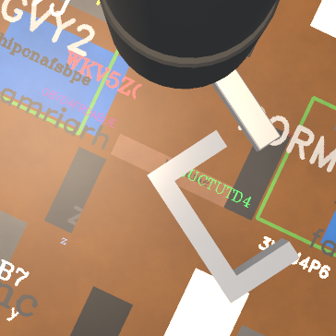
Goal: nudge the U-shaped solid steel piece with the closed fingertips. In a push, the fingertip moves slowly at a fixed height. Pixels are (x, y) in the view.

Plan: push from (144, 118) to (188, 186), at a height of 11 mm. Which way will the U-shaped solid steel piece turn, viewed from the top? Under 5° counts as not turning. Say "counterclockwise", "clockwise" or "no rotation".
no rotation
